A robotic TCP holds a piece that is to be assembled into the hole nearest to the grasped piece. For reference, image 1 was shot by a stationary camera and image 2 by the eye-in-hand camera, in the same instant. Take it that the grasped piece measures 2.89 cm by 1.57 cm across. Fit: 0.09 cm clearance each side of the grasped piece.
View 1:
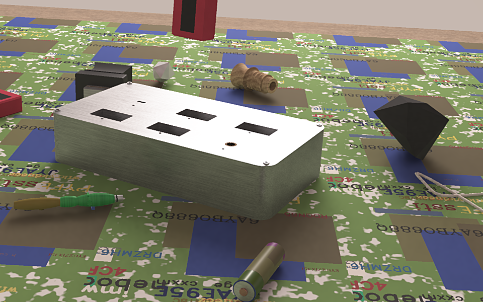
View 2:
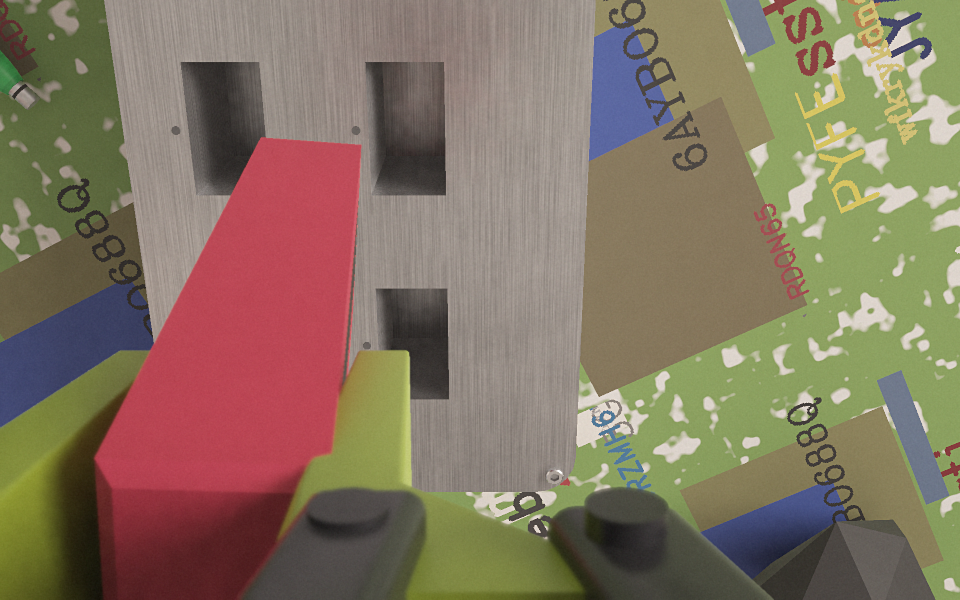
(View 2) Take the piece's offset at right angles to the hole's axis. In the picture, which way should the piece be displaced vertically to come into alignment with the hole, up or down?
Up
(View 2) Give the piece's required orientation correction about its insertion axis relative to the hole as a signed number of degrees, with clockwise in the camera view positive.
-6°
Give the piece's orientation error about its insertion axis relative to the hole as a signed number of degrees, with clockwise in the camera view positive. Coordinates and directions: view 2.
6°
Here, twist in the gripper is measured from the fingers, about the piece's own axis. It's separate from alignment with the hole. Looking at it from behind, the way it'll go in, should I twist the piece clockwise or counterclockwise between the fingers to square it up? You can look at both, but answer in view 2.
counterclockwise
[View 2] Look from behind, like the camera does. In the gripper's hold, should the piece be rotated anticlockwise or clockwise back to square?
It should be rotated anticlockwise by 6 degrees.
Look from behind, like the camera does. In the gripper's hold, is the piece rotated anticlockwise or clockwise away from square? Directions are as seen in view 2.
It's rotated clockwise by 6 degrees.
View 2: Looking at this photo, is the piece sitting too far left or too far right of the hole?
It's sitting too far left.
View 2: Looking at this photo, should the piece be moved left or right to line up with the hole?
It should be moved right.
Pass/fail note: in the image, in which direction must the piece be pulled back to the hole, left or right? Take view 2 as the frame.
Right
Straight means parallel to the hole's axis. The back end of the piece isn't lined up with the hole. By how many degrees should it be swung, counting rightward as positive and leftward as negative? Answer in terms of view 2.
-5°
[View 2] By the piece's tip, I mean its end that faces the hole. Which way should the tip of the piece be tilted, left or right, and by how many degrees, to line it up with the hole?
Right, 5 degrees
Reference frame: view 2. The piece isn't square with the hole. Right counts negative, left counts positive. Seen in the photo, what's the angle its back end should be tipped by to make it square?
5°
